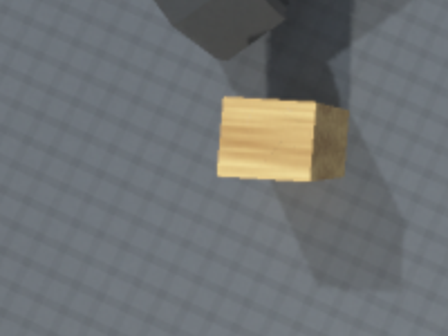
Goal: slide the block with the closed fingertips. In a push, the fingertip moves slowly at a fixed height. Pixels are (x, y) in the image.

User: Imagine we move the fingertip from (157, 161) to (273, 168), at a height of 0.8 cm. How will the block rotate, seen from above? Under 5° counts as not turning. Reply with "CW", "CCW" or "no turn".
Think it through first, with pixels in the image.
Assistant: In the image, it goes mostly right.
The center of mass is at (289, 140). Projected to the push's height, it's at (301, 141).
The push's line passes below the center of mass.
Pushing right, below the center of mass, turns it counterclockwise.
Answer: CCW
